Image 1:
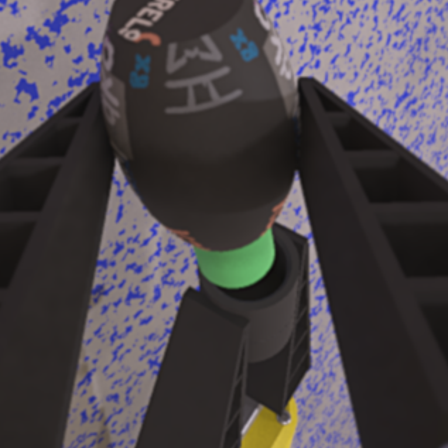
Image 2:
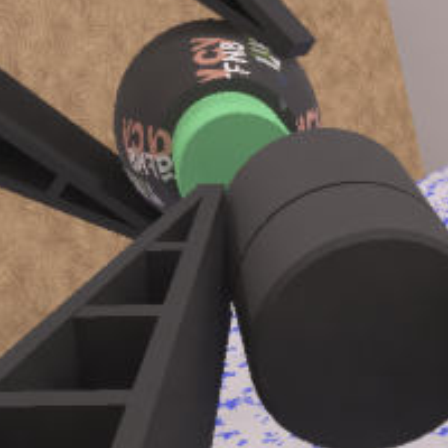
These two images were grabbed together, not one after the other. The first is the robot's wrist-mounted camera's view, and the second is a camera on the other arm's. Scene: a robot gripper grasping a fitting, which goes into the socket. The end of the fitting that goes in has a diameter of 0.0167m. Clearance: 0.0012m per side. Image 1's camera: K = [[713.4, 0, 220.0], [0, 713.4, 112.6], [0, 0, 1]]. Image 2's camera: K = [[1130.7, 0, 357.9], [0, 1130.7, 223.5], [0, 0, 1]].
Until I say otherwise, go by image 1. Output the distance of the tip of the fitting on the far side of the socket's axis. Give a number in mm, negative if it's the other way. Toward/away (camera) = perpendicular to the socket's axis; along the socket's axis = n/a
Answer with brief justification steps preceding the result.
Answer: Image 1: tip at (236, 255), socket at (248, 262)
Image 2: tip at (240, 172), socket at (319, 225)
Let g be the gap along the axis, d the offset away from image 1's camera, and s the offset to the right in image 1
s ≈ -2.8 mm
In image 1 it looks 1.4 mm out along the axis: 0.49 g + 0.87 d + 0.01 s = 1.4
In image 2 it looks 10.7 mm out along the axis: 0.43 g - 0.72 d + 0.55 s = 10.7
Solving: g = 16.1 mm, d = -7.4 mm
Answer: -7.4
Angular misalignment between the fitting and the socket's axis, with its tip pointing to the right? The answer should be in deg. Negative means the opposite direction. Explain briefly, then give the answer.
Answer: Tip at (236, 255)
50 mm back along its center line: (196, 84)
If it were straight, that would be at (232, 101)
The difference has a component of 37.0 px to the left
At about 5.99 px/mm, that's 37.0 / 5.99 = 6.2 mm
Its tail end leans asin(6.2 / 50) = 7° that way, so its tip points to the right
Answer: 7
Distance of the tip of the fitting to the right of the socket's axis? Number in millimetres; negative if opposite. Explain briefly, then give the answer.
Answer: Tip at (236, 255), socket at (248, 262)
Gap along the axis ≈ 16.1 mm
Pushed straight in, it lands at (236, 290)
Its miss has a component of 11.7 px to the left
Scale that way ≈ 4.21 px/mm
Offset = 11.7 / 4.21 = 2.8 mm
Answer: -2.8
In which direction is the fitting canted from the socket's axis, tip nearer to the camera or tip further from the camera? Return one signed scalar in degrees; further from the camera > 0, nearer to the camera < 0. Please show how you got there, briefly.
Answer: If it were straight, the fitting would be seen about 30° from end-on
It's seen about 36° from end-on
Its tail end leans 36 - 30 = 6° further from the camera, so its tip points nearer to the camera
Answer: -6
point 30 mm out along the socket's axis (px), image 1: (248, 190)
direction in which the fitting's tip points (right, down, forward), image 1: [0.15, 0.72, 0.68]
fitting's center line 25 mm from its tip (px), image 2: (224, 139)
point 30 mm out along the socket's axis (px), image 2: (283, 144)
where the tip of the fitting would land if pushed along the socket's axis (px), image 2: (255, 219)
